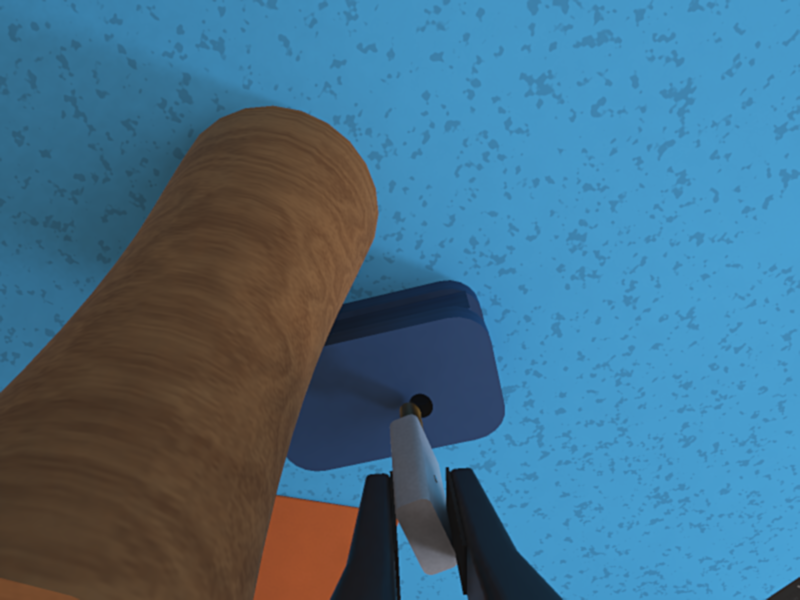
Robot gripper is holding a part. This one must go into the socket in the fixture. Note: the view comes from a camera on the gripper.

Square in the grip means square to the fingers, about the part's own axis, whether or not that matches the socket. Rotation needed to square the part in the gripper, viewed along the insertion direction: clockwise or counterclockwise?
Clockwise
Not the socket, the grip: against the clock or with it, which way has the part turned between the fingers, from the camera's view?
against
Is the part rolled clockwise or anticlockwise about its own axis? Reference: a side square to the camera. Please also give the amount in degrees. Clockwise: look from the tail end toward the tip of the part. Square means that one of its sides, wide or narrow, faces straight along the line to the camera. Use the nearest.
Anticlockwise, 15.1 degrees
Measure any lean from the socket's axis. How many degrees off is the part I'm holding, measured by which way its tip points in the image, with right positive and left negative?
-2.5°
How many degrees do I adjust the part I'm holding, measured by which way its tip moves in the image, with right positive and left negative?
2.5°
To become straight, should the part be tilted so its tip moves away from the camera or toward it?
It should be tilted so its tip moves toward the camera.
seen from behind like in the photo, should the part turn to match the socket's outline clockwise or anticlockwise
clockwise
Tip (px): (410, 413)
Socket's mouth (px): (420, 405)
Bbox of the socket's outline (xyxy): [408, 393, 433, 417]
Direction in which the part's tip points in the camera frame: [-0.05, -0.30, 0.95]
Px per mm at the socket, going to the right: 3.4
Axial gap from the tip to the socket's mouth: 4 mm
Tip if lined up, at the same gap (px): (421, 414)
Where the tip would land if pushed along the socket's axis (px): (409, 404)
